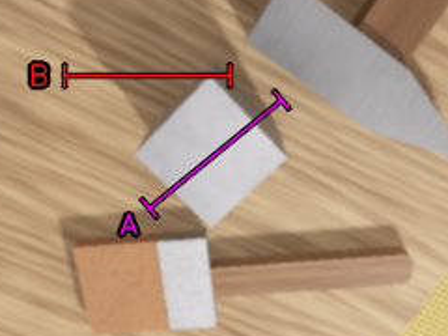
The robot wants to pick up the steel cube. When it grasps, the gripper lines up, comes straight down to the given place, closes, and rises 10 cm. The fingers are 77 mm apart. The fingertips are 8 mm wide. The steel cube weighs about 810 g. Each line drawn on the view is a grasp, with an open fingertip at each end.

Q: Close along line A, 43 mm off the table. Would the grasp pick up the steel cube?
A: Yes
